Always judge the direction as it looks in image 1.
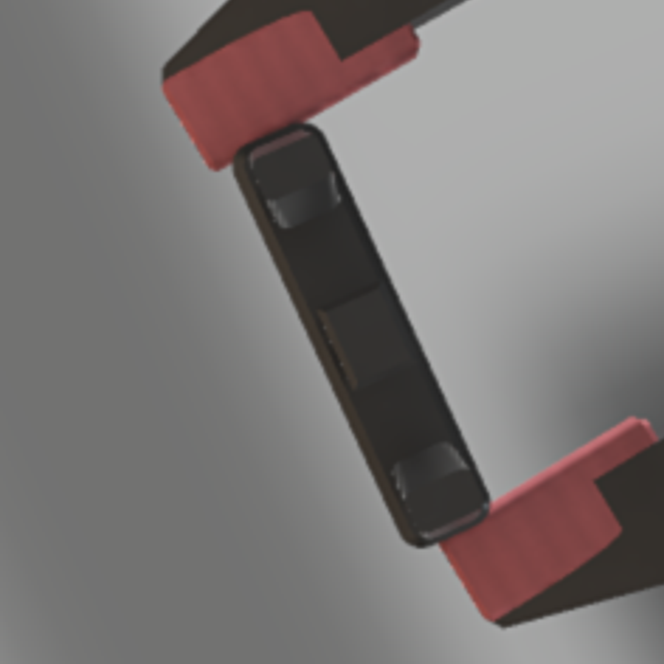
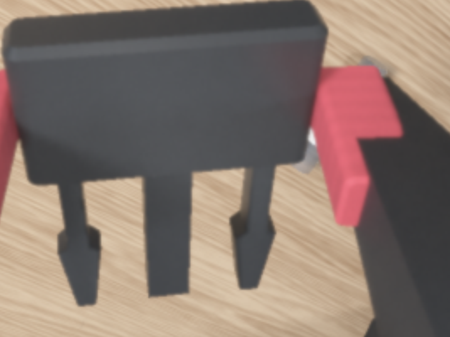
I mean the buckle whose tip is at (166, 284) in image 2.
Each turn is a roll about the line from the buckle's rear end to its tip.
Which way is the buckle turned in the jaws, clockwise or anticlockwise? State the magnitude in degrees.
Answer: Clockwise, 7°
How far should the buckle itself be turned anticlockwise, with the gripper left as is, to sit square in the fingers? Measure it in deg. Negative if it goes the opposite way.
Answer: +7
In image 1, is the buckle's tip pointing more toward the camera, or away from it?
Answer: Toward
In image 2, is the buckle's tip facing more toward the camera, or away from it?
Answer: Away
